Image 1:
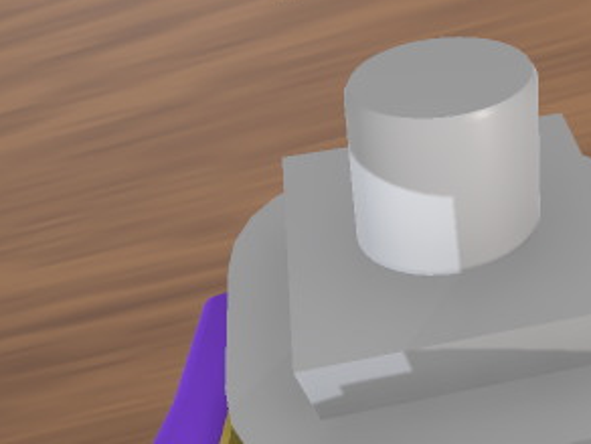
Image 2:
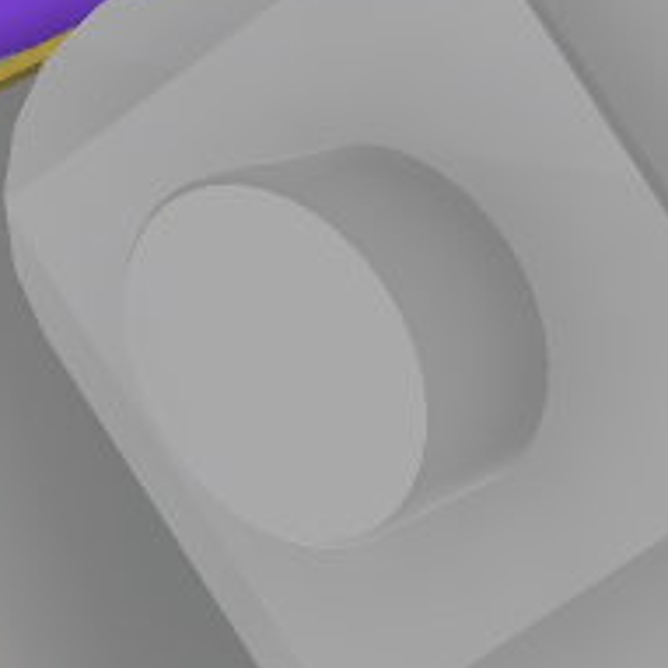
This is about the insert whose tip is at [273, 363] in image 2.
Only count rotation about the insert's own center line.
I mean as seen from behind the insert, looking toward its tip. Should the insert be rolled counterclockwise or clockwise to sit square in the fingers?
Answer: Counterclockwise
